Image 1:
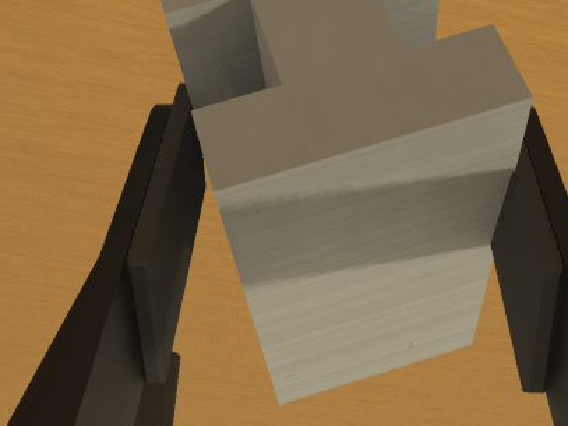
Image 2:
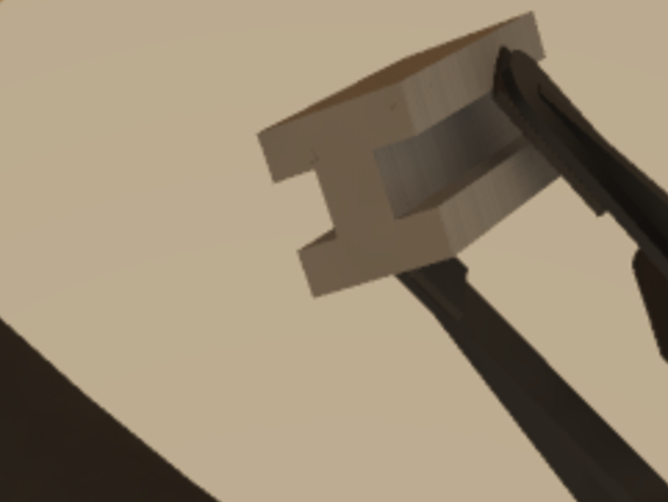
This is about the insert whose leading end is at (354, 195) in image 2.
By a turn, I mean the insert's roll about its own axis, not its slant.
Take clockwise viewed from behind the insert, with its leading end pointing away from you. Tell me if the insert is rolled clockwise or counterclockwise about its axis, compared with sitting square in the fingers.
Counterclockwise
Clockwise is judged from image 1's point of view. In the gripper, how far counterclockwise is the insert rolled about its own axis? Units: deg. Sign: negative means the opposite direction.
18
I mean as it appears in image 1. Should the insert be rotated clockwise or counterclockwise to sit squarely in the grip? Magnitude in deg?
18° clockwise
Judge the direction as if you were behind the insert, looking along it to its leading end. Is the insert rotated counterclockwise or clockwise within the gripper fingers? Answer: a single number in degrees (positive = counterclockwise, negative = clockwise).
18
